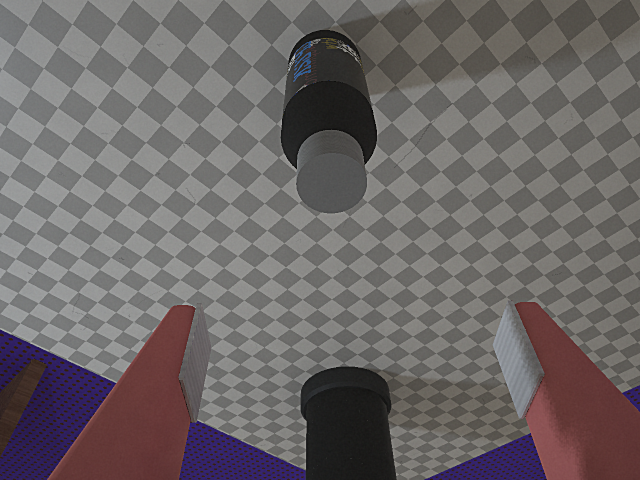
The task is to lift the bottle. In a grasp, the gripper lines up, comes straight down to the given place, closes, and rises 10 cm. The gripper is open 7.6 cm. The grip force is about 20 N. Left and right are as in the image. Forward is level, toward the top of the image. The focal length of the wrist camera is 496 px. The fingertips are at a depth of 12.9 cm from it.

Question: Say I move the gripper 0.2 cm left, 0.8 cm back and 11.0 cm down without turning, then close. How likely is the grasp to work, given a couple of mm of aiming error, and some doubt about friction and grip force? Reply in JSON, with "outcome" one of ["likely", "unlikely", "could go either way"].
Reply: {"outcome": "likely"}

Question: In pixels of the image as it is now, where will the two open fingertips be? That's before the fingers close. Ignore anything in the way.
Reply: [246, 150] and [417, 148]

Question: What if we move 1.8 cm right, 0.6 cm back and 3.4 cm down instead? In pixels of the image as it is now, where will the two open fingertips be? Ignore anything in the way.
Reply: [284, 257] and [519, 255]

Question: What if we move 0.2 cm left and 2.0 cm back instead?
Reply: [210, 372] and [477, 369]

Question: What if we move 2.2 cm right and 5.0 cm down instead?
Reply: [296, 212] and [519, 210]
